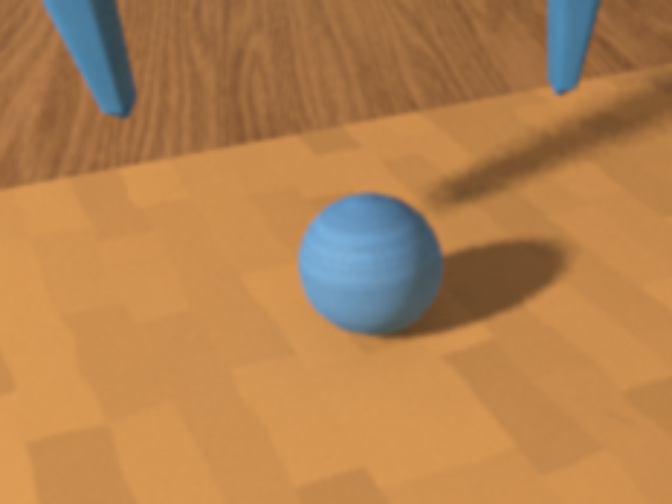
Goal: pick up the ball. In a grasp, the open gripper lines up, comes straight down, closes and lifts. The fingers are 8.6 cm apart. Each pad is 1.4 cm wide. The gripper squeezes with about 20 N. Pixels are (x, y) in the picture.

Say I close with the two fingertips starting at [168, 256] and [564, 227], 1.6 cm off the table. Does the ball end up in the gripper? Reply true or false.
true
